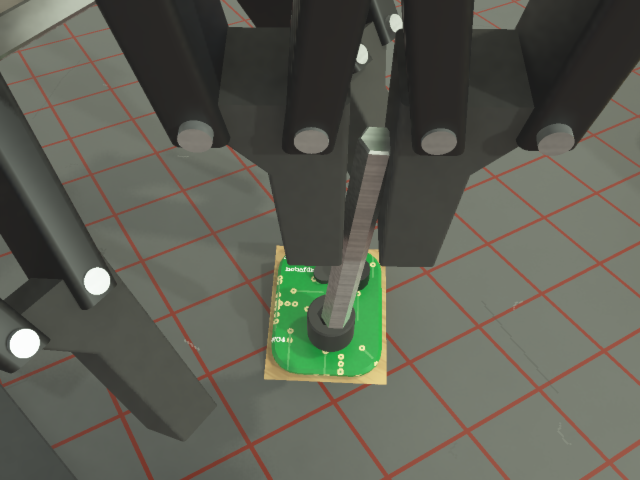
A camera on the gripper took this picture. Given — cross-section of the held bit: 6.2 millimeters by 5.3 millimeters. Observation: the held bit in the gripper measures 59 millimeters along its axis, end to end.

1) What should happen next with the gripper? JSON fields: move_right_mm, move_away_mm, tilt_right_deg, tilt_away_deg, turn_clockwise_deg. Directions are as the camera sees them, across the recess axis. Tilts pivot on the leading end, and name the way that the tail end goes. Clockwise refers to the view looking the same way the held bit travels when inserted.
{"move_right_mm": -0.9, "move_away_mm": 6.4, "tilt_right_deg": -5, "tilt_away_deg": 1, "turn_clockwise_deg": 2}
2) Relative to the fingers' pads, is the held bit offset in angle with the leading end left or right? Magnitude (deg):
5.0 deg left
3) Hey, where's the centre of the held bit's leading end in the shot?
(335, 317)
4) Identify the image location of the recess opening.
(331, 314)
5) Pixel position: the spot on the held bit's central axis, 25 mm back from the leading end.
(349, 258)
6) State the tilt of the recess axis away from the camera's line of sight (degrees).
28.3
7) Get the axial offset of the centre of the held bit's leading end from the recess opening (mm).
10.2
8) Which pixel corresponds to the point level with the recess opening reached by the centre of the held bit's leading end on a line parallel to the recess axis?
(334, 339)
